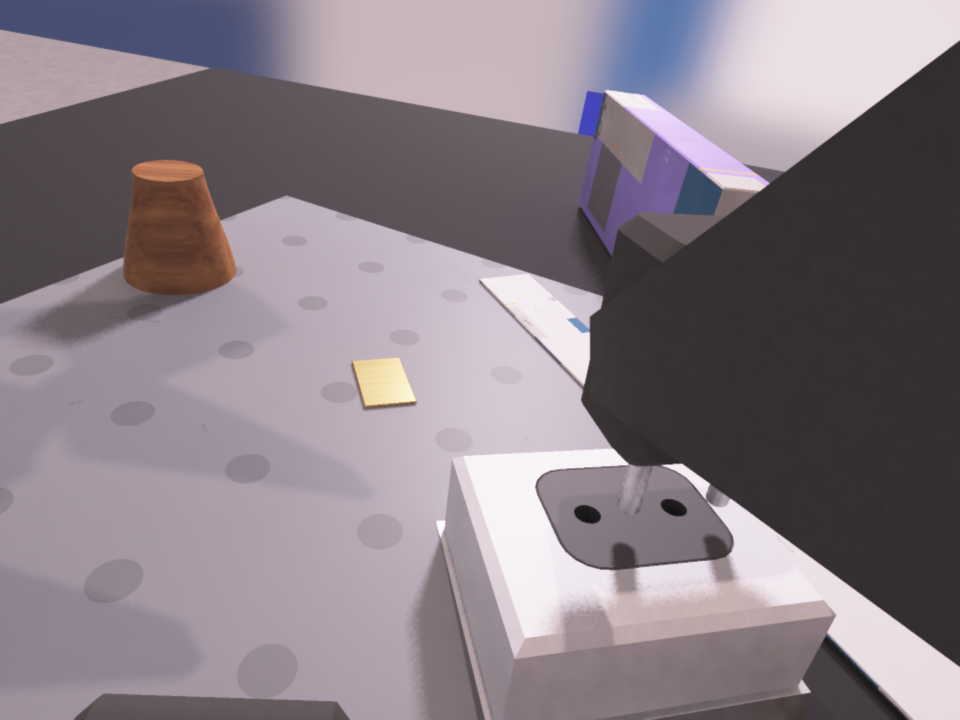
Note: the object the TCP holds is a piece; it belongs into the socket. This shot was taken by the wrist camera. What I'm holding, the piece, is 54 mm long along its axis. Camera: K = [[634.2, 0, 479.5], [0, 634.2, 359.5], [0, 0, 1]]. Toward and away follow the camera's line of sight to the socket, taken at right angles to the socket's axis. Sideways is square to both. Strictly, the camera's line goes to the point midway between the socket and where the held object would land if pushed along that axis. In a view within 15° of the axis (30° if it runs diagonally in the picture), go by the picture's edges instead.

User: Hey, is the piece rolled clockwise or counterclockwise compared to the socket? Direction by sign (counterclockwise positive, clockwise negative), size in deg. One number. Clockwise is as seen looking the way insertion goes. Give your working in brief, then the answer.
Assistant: Across its tip, its midline runs from [617, 509] to [725, 500]
Matched to the socket, that would run from [617, 509] to [725, 500]
So it's rolled about 0°
Final answer: 0

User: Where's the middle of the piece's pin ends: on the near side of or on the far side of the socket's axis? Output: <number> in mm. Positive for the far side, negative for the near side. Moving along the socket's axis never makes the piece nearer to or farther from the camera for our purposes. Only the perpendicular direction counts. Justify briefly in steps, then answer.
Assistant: Tip at [672, 505], socket at [631, 510]
Gap along the axis ≈ 4.9 mm
Pushed straight in, it lands at [666, 524]
Its miss has a component of 0.8 px to the near side
Scale that way ≈ 3.13 px/mm
Offset = 0.8 / 3.13 = 0.3 mm
Final answer: -0.3
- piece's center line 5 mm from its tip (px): [679, 484]
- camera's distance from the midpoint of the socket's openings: 13.4 cm
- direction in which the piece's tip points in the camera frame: [-0.11, 0.88, 0.47]
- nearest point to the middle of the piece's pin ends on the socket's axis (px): [637, 491]
